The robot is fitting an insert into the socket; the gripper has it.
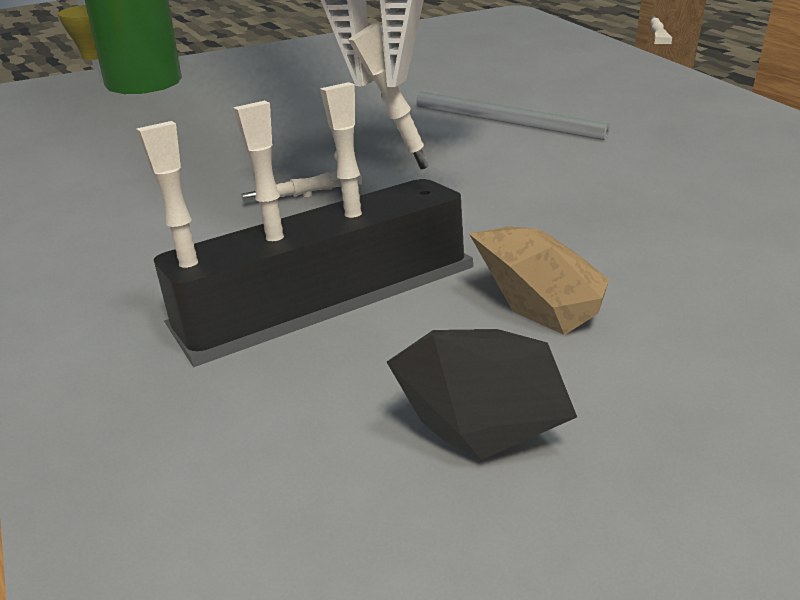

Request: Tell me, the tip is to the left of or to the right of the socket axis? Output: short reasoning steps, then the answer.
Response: Tip at [424, 166], socket at [424, 192]
Gap along the axis ≈ 10.8 mm
Pushed straight in, it lands at [426, 193]
Its miss has a component of 1.6 px to the right
Scale that way ≈ 2.55 px/mm
Offset = 1.6 / 2.55 = 0.6 mm
=> right
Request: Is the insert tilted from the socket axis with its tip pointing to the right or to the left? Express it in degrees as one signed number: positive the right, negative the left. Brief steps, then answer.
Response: Tip at [424, 166]
50 mm back along its center line: [370, 48]
If it were straight, that would be at [413, 31]
The difference has a component of 43.7 px to the left
At about 2.83 px/mm, that's 43.7 / 2.83 = 15.4 mm
Its tail end leans asin(15.4 / 50) = 18° that way, so its tip points to the right
=> 18
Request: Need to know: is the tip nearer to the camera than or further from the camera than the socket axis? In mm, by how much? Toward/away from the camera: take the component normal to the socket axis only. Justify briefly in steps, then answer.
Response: Tip at [424, 166], socket at [424, 192]
Gap along the axis ≈ 10.8 mm
Pushed straight in, it lands at [426, 193]
Its miss has a component of 0.7 px nearer to the camera
Scale that way ≈ 0.89 px/mm
Offset = 0.7 / 0.89 = 0.8 mm
=> nearer, 0.8 mm
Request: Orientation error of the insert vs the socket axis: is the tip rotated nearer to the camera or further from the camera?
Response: further
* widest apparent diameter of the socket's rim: 11 px
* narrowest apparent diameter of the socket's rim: 4 px
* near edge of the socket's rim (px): [424, 194]
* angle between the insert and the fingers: 20 degrees
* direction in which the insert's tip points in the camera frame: [0.39, 0.74, 0.55]
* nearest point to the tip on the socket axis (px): [422, 166]
